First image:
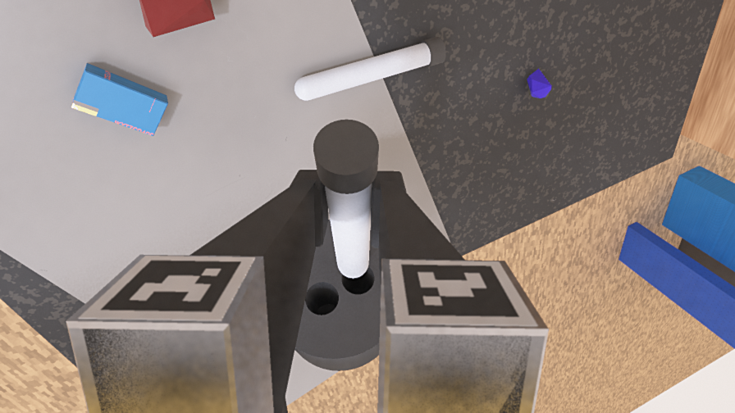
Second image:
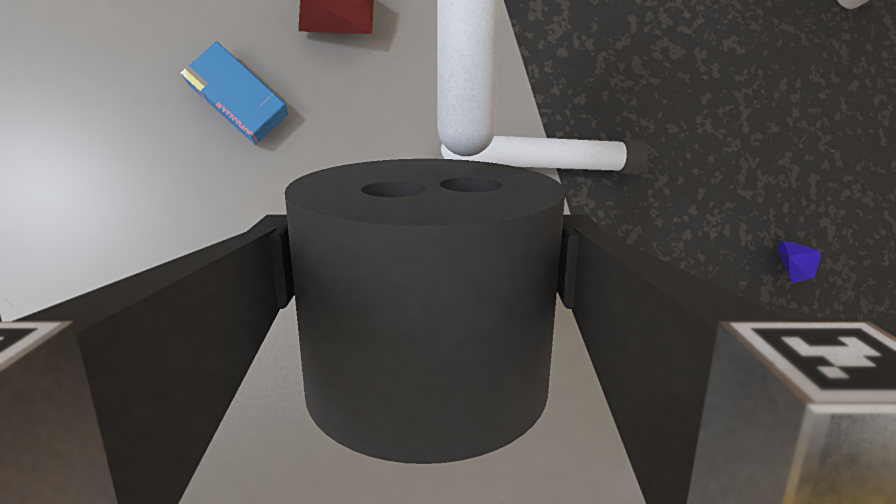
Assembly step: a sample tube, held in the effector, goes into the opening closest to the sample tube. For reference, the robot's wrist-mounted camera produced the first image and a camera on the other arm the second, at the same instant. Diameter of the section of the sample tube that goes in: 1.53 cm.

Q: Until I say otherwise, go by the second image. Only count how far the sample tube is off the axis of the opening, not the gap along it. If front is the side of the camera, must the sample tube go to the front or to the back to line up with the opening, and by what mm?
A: To the front, 4 mm.
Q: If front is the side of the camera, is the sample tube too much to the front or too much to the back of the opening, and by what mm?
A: Too much to the back, 4 mm.
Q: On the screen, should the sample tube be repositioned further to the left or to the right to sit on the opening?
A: It should be repositioned further to the right.
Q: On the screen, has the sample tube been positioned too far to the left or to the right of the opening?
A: It has been positioned too far to the left.
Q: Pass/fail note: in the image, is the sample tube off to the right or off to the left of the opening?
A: Off to the left
